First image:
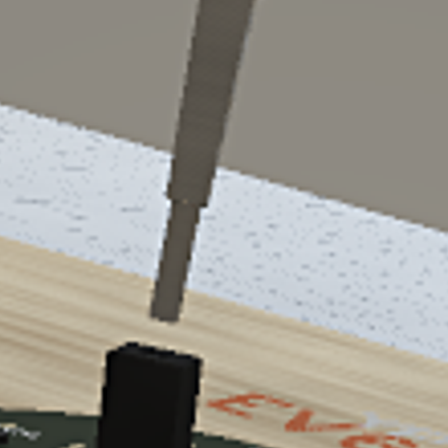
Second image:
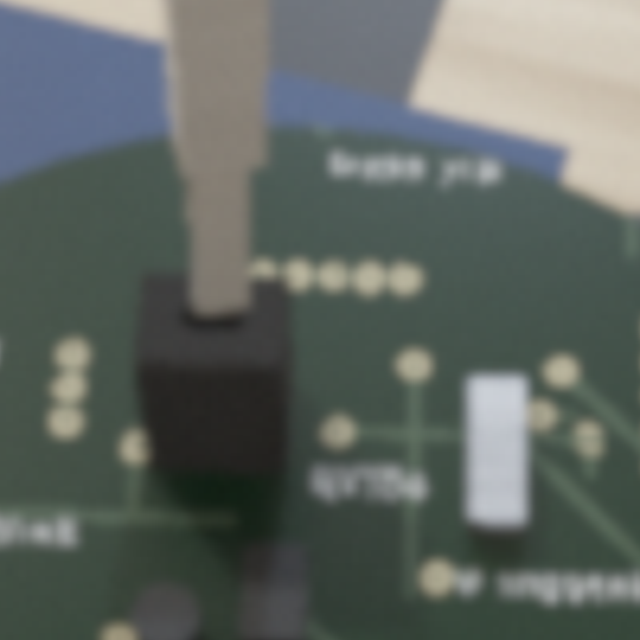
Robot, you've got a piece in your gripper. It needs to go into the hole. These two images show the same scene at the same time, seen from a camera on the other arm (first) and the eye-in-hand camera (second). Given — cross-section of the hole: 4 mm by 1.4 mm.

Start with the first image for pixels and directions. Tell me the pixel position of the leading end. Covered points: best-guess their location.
[162, 321]
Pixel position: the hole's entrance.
[155, 353]
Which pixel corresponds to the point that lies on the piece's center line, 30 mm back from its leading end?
[216, 57]
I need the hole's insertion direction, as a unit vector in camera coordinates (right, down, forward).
[-0.15, 0.92, 0.35]
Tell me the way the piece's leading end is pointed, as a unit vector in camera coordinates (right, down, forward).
[-0.21, 0.96, 0.16]
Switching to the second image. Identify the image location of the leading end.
[222, 306]
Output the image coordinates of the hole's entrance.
[212, 318]
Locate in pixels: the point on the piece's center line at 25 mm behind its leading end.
[214, 3]
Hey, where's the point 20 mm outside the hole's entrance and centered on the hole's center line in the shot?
[198, 145]
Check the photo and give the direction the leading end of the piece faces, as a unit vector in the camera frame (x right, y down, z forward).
[-0.01, 0.77, 0.64]
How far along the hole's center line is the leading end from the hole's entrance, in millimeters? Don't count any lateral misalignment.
4.1 mm
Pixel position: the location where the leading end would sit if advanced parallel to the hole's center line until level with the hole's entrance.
[224, 338]
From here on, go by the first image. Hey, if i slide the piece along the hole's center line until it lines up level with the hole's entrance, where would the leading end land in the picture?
[158, 356]
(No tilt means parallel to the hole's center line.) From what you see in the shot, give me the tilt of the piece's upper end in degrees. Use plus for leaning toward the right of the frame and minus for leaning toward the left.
4°
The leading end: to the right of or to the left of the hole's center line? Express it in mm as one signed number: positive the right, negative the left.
+0.3
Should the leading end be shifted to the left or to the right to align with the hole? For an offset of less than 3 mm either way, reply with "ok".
ok
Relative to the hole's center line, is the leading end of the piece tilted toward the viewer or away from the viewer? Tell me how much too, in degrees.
Toward, 11°
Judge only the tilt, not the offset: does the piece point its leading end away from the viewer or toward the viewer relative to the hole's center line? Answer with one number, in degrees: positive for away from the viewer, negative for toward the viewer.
-11
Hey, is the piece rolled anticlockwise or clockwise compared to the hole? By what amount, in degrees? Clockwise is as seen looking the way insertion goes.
Unclear from this view: somewhere between 9° clockwise and 21° anticlockwise. A closer look or another angle would help.
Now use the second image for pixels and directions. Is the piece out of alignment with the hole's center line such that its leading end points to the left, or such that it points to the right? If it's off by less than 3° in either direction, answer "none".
none
